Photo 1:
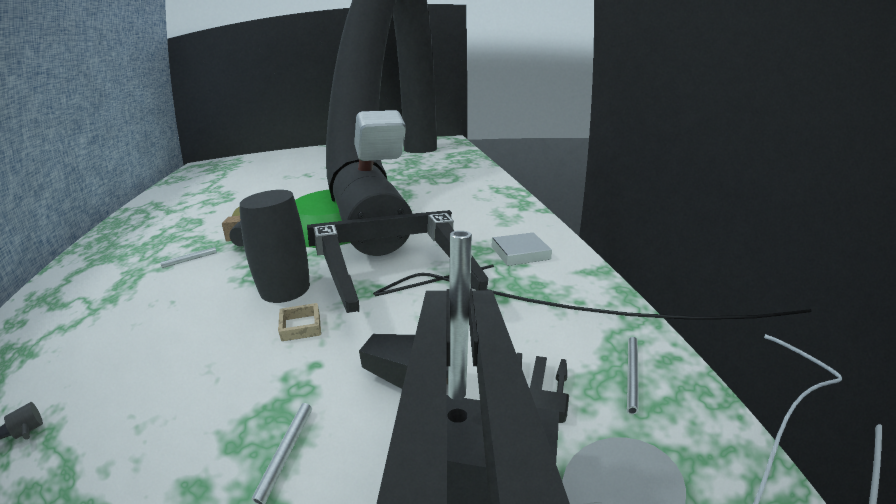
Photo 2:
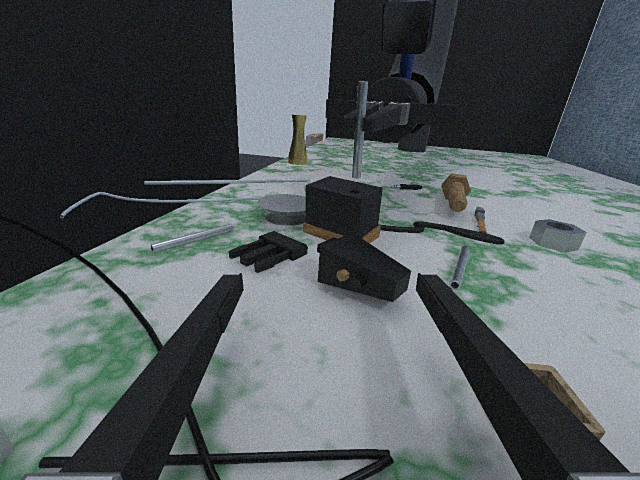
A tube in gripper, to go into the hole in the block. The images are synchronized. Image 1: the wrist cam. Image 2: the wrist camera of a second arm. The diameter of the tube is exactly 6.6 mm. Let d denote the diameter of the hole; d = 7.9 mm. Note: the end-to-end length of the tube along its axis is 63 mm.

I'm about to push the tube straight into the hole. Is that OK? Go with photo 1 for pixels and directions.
Yes. It's lined up and straight, so slide it straight in.
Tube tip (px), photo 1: (457, 394)
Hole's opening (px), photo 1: (457, 415)
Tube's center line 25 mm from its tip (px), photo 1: (458, 339)
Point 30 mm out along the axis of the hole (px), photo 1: (459, 354)
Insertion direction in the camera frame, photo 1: [0.00, 0.93, 0.36]
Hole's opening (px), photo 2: (354, 191)
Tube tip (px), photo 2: (356, 177)
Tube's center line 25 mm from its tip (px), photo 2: (358, 142)
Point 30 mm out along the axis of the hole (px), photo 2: (357, 151)
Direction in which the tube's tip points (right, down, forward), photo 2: [-0.01, 0.88, 0.47]
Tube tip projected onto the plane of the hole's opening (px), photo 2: (355, 191)
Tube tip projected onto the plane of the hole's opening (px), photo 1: (456, 415)
